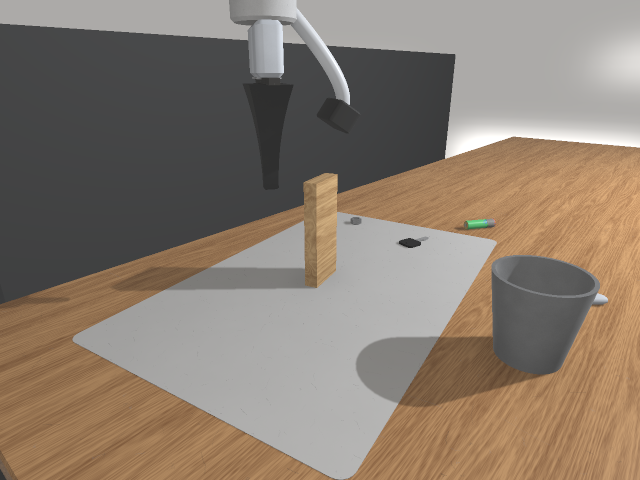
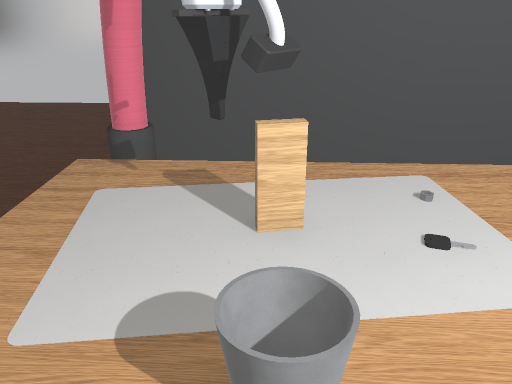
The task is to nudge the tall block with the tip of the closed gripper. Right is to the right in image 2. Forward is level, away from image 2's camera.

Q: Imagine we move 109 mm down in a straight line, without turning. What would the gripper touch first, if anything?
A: The tall block
